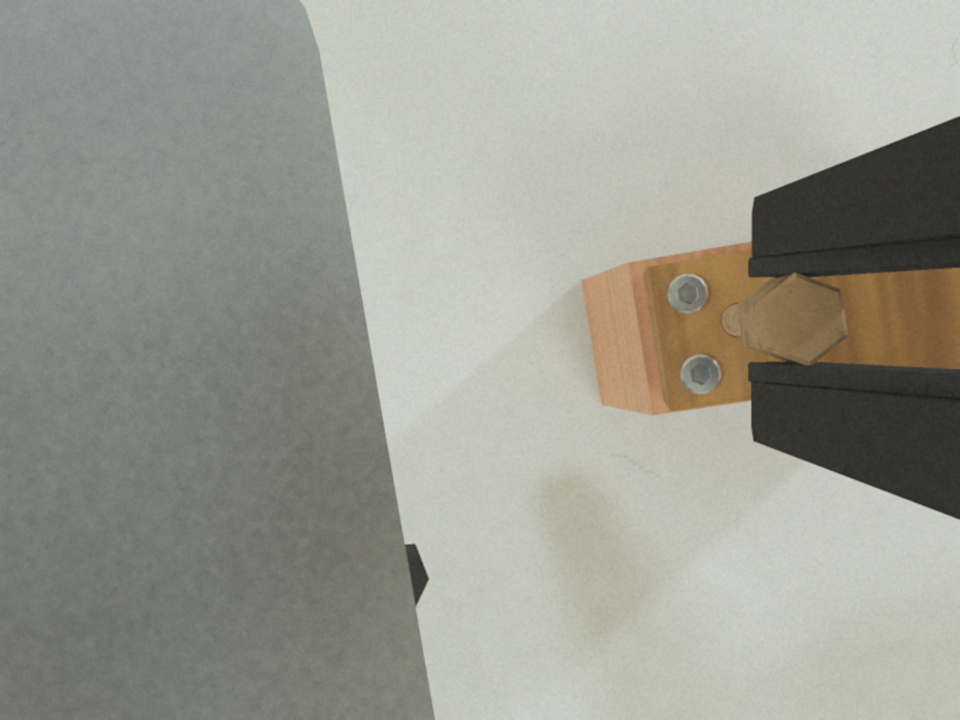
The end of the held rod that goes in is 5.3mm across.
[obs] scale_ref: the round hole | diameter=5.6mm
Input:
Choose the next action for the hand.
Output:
It's lined up and straight, so slide it straight in.
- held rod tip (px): [737, 320]
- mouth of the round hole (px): [738, 320]
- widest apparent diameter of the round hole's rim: 35 px
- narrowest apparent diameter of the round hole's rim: 34 px
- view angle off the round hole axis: 7°
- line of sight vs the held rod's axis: 7°

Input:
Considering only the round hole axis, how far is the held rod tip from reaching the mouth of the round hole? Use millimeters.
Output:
Can't tell exactly when looking along the axis: about 0 to 5 mm. A side view would help.
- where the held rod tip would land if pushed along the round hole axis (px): [737, 320]
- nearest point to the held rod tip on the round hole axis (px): [738, 320]
